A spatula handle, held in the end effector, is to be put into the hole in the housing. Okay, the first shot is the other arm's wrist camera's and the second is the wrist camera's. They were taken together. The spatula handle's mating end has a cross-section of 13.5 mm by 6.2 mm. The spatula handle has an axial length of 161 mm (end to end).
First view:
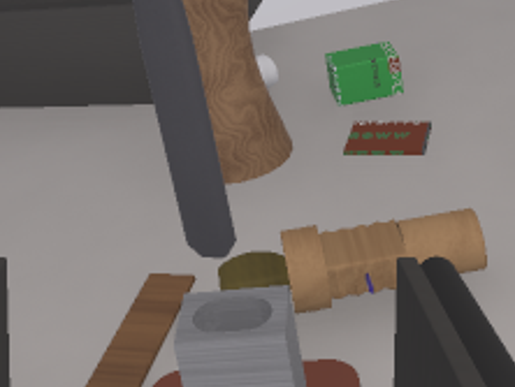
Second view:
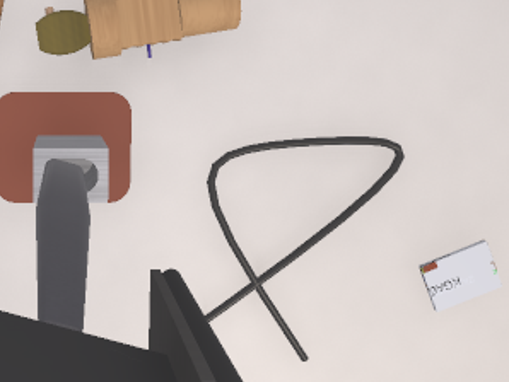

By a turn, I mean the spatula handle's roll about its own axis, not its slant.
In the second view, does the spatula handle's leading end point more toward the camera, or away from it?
Away
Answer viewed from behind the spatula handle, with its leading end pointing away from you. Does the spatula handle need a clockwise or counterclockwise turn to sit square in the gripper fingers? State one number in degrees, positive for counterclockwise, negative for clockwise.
15
